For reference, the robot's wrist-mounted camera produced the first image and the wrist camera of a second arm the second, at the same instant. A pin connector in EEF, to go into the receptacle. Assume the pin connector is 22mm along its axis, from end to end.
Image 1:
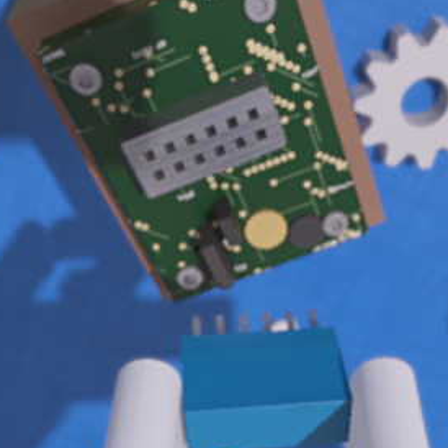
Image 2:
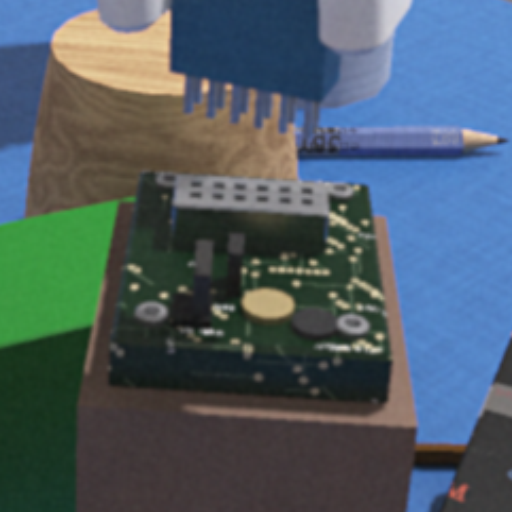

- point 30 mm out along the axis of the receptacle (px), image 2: (263, 16)
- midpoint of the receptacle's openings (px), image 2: (251, 192)
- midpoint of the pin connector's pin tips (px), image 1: (254, 325)
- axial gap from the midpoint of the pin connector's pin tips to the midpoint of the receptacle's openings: 22.2 mm

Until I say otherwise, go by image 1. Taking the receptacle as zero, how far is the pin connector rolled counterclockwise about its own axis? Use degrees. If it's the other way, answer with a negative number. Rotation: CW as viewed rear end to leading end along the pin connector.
-20

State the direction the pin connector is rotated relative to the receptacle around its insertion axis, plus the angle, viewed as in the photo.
clockwise, 20°

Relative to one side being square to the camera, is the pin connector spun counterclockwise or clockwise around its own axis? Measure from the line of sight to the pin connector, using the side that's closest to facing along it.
clockwise

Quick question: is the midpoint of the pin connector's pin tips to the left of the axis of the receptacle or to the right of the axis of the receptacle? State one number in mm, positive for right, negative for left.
4.0

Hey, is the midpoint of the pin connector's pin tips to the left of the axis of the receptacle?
no

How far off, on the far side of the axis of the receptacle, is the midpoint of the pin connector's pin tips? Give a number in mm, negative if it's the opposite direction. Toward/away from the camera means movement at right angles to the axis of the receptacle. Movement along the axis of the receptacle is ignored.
19.0
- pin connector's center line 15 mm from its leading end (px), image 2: (256, 19)
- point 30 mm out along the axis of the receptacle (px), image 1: (215, 250)
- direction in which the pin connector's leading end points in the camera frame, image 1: [-0.10, -0.68, 0.73]
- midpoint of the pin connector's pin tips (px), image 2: (251, 119)
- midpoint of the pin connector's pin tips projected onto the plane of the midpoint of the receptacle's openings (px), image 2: (242, 256)
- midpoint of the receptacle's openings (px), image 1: (205, 146)
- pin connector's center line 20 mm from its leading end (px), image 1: (267, 416)
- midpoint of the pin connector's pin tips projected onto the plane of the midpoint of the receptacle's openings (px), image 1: (242, 246)
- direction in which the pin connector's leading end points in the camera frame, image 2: [-0.04, 0.92, 0.40]

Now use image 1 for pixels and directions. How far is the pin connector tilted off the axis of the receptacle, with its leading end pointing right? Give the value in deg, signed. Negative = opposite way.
0

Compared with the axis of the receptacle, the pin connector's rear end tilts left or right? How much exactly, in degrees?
0°
